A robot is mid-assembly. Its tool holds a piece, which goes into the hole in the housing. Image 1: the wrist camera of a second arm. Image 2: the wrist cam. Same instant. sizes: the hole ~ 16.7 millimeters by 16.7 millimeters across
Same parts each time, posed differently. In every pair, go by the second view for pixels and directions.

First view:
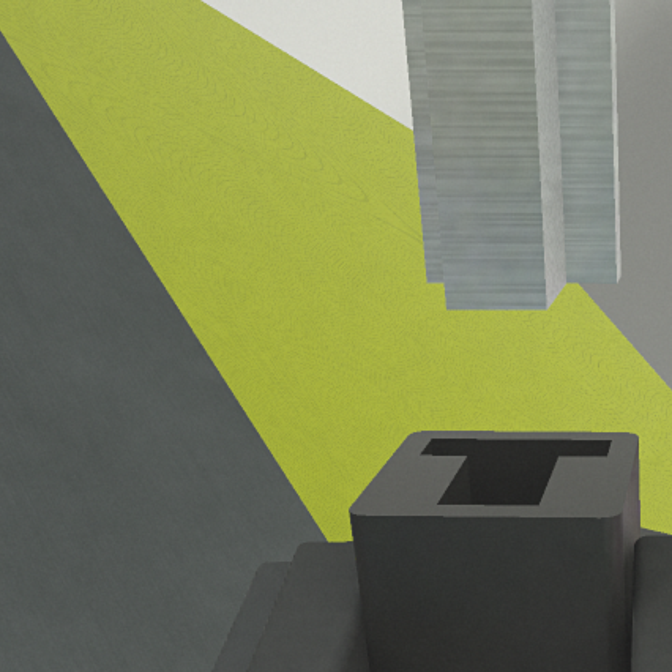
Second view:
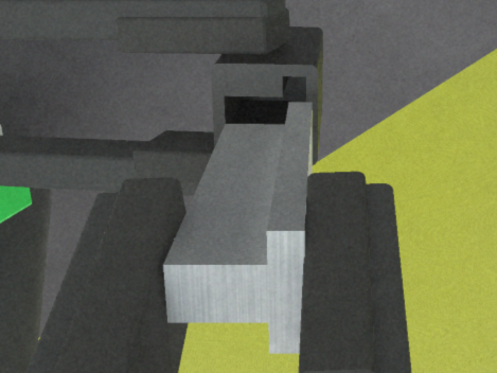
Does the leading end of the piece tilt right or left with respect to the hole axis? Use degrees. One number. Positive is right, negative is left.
-1
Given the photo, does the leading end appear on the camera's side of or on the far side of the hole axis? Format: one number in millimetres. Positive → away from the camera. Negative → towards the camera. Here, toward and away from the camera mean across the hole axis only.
0.6

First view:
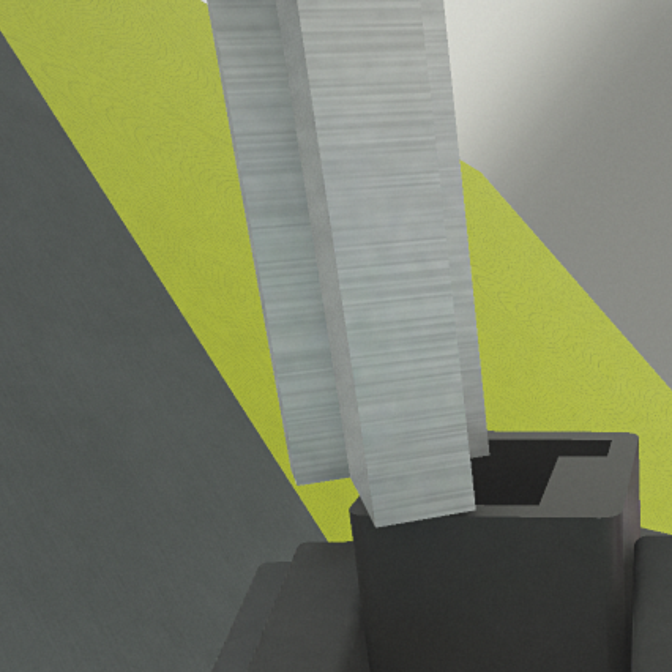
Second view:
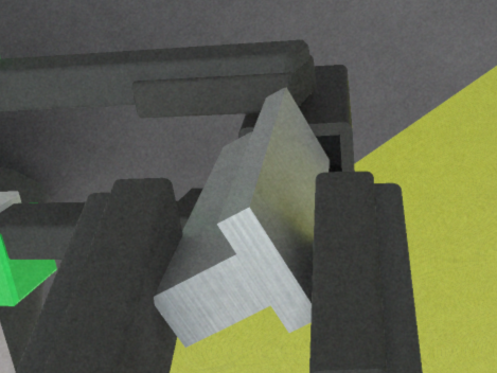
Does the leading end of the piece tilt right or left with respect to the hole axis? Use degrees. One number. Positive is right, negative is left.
1
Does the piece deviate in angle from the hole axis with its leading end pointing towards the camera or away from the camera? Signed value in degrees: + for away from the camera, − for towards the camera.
1
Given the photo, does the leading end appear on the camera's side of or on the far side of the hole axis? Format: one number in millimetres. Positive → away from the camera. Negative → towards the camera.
-6.1

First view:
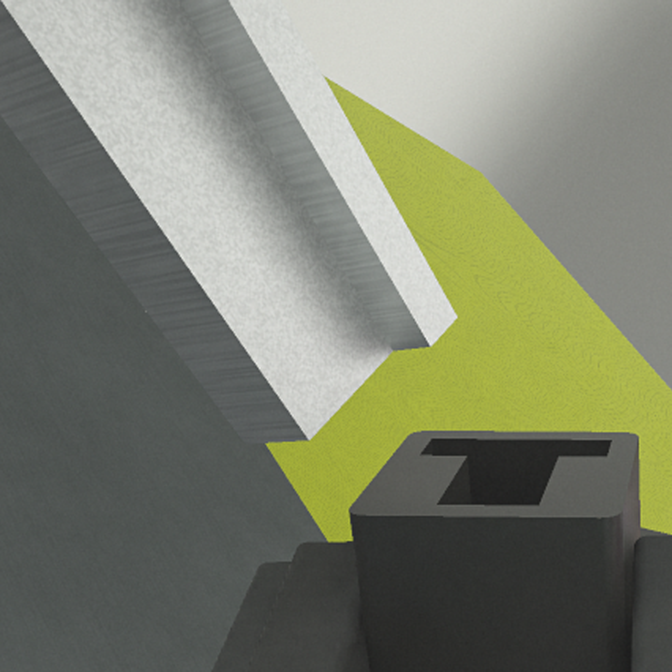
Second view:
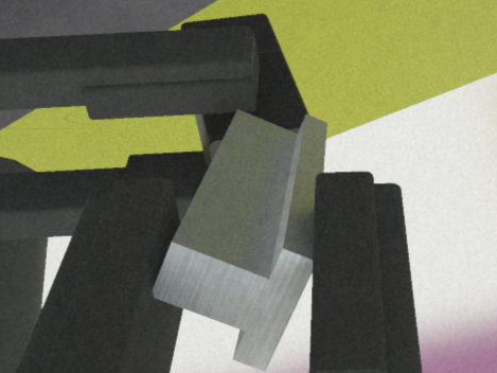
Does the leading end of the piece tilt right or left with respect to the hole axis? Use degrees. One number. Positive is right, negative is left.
11
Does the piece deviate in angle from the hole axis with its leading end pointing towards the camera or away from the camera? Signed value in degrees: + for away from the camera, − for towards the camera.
23
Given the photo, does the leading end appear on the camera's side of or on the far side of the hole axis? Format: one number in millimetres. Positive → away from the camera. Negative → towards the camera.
-13.5

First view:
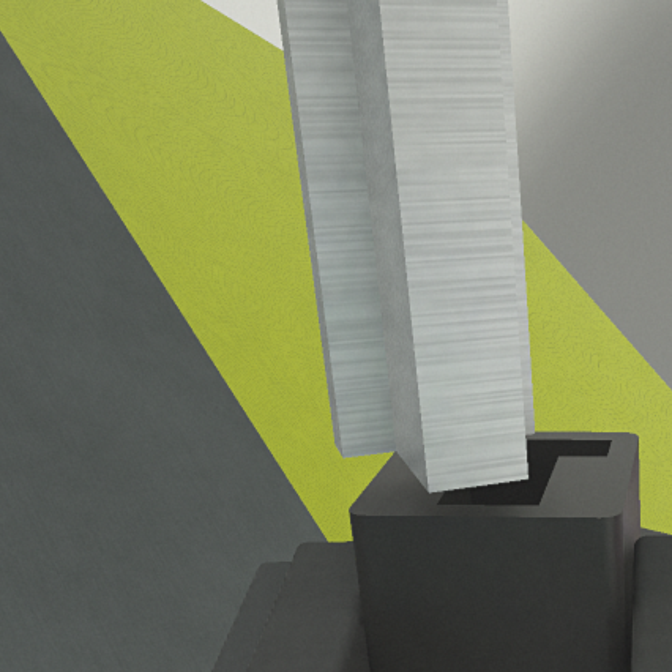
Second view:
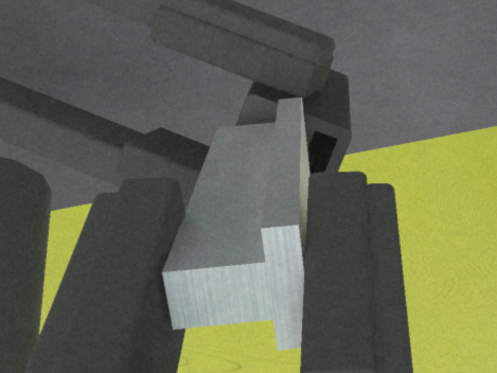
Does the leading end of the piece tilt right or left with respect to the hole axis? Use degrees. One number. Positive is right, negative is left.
-2
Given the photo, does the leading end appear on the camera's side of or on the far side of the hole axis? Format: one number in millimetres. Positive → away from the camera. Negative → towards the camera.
-3.8

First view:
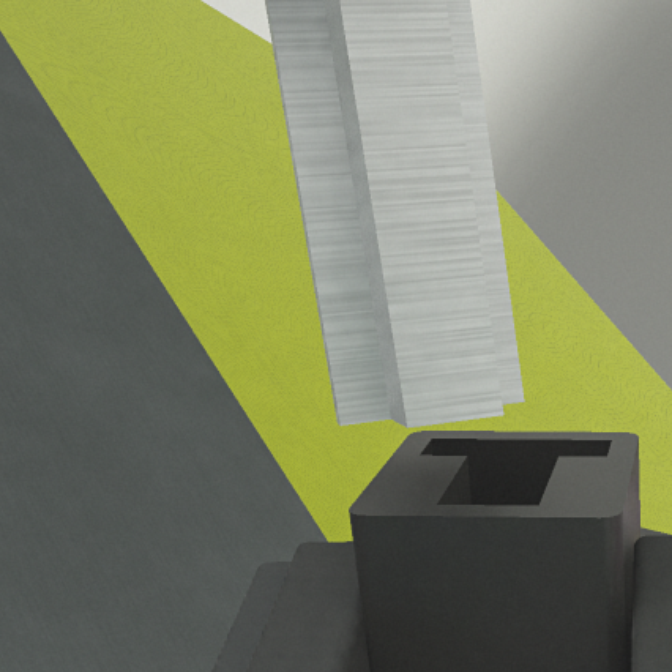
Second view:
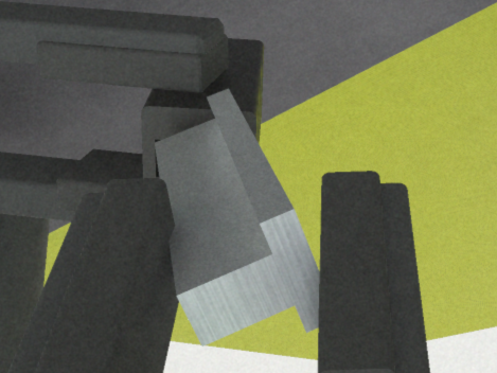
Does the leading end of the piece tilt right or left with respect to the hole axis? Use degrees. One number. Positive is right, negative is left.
-10
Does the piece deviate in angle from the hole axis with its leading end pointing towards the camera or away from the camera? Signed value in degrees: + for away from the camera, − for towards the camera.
9
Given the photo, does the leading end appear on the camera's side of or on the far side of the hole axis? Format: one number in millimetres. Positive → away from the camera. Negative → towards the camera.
-5.7
